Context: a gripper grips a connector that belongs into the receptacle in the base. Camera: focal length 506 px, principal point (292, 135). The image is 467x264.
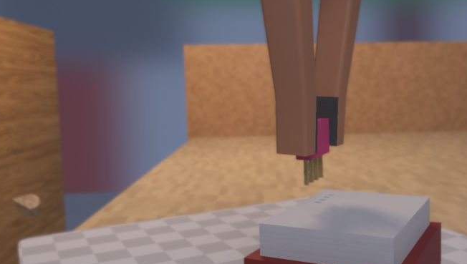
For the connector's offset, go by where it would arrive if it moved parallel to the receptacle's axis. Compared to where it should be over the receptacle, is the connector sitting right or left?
left

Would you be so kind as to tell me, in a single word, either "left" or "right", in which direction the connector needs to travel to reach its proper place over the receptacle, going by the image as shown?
right

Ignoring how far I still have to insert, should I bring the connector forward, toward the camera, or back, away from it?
I should bring it back.

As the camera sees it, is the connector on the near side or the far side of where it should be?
the near side

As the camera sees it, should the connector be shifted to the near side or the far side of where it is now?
the far side
